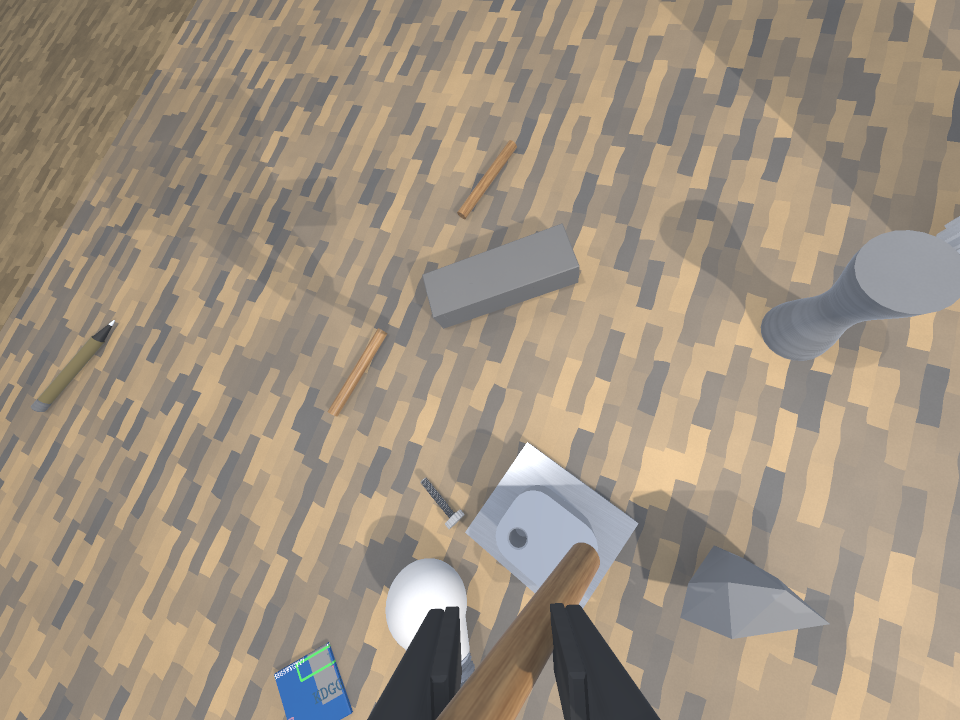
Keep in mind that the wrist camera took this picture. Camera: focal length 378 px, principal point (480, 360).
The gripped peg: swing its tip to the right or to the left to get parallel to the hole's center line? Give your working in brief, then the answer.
Tip at (584, 558)
50 mm back along its center line: (483, 710)
If it were straight, that would be at (605, 667)
The difference has a component of 126.9 px to the left
At about 8.08 px/mm, that's 126.9 / 8.08 = 15.7 mm
Its rear end leans asin(15.7 / 50) = 18° that way, so its tip points to the right
So: left

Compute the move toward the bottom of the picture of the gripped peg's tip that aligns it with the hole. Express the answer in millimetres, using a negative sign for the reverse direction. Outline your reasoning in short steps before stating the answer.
Tip at (584, 558), hole at (517, 538)
Gap along the axis ≈ 85.0 mm
Pushed straight in, it lands at (574, 509)
Its miss has a component of 31.1 px toward the top of the picture
Scale that way ≈ 2.33 px/mm
Offset = 31.1 / 2.33 = 13.3 mm
So: 13.3

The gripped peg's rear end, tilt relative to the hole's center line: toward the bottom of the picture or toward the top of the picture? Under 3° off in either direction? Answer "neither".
down
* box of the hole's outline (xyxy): [508, 528, 526, 548]
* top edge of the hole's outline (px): (517, 528)
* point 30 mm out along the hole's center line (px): (508, 554)
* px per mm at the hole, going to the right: 2.1
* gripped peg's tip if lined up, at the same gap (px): (478, 610)
